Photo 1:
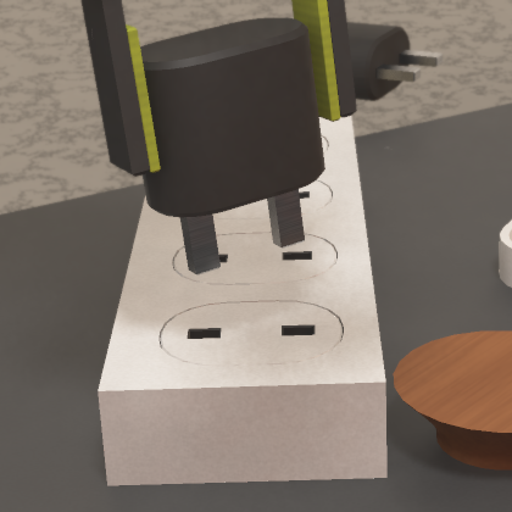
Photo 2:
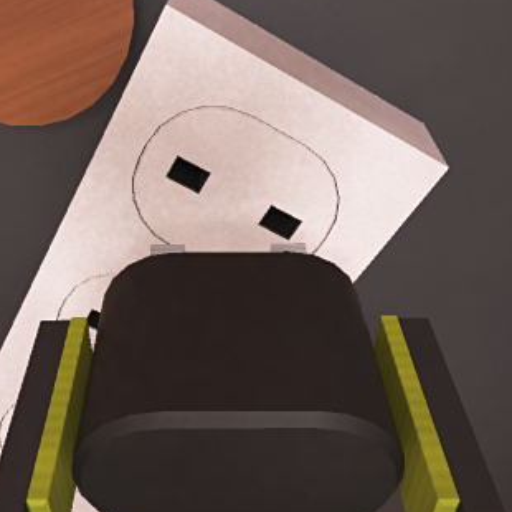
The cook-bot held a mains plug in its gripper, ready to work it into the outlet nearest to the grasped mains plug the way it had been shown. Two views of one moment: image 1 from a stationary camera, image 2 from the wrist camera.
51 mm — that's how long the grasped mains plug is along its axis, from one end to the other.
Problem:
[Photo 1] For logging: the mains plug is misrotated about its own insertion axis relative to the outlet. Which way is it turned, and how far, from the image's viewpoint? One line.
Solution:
counterclockwise 29 degrees

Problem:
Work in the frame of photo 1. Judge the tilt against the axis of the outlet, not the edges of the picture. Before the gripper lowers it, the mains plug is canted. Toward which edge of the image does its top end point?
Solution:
Left

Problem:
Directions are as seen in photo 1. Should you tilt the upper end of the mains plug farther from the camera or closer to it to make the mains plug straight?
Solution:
closer

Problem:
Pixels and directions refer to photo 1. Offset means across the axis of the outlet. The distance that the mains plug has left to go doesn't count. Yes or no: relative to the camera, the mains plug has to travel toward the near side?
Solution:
Yes
